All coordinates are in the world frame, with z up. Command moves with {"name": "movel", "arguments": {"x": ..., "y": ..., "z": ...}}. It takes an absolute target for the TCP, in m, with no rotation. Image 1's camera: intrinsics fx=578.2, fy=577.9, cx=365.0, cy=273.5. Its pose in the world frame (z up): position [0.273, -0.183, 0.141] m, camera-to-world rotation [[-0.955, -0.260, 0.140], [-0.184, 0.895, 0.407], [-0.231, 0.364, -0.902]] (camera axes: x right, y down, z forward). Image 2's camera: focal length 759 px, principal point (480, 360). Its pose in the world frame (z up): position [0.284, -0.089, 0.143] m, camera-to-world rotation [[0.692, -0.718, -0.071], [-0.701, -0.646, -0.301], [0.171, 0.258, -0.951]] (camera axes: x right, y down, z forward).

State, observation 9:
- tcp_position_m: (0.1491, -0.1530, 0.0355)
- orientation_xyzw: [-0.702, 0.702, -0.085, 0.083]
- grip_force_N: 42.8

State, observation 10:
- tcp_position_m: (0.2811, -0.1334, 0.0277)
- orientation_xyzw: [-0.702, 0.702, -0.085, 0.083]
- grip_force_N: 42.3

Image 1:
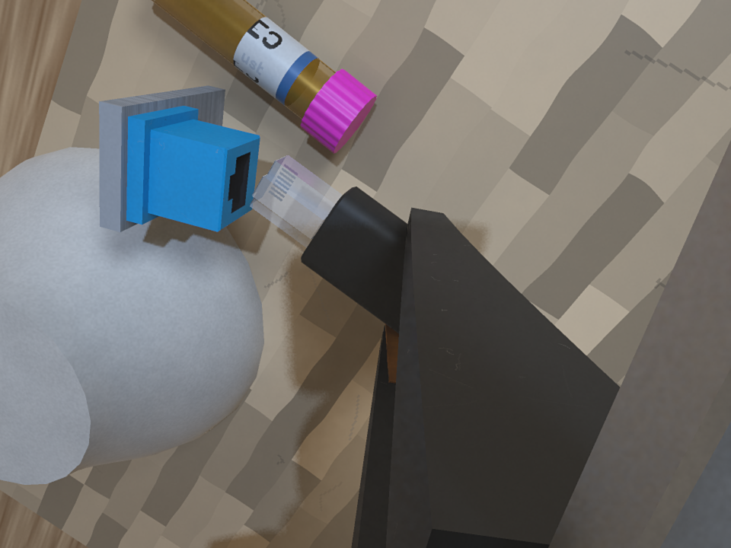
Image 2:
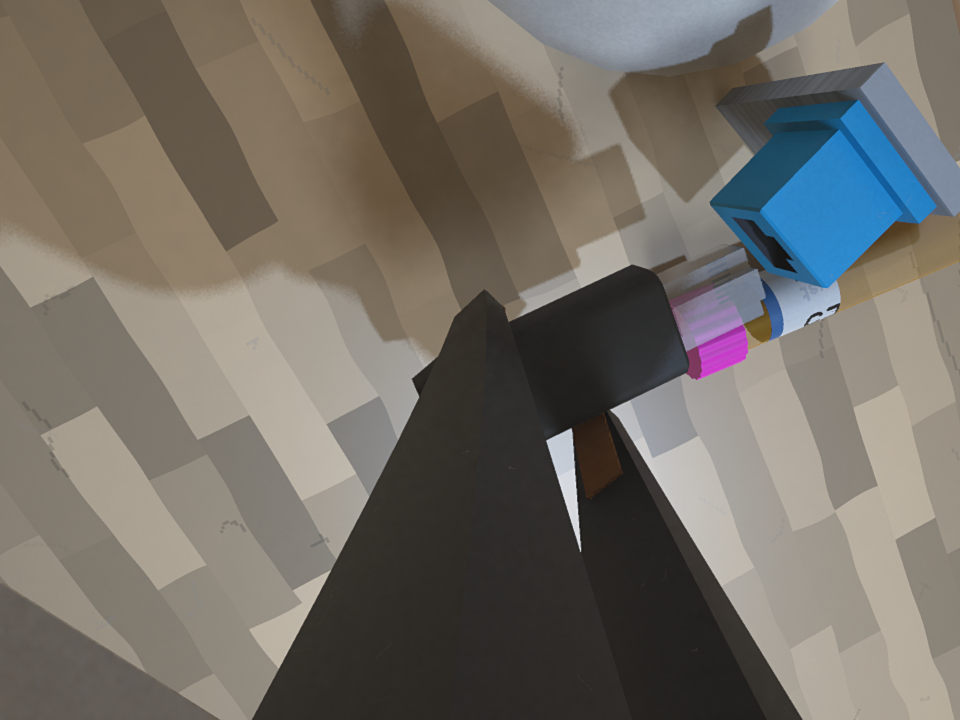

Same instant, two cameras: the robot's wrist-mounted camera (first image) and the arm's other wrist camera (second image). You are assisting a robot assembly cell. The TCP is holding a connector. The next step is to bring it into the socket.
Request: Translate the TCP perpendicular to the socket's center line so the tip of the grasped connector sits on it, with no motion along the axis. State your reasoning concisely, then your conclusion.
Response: Now at (0.2811, -0.1334, 0.0277)
Move by (0.0000, 0.0018, 0.0005)
x: 0.2811 + 0.0000 = 0.2811
y: -0.1334 + 0.0018 = -0.1316
z: 0.0277 + 0.0005 = 0.0282
Answer: {"name": "movel", "arguments": {"x": 0.2811, "y": -0.1316, "z": 0.0282}}
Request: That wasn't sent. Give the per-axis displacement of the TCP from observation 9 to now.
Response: (0.1320, 0.0196, -0.0078)
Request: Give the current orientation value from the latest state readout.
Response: [-0.702, 0.702, -0.085, 0.083]
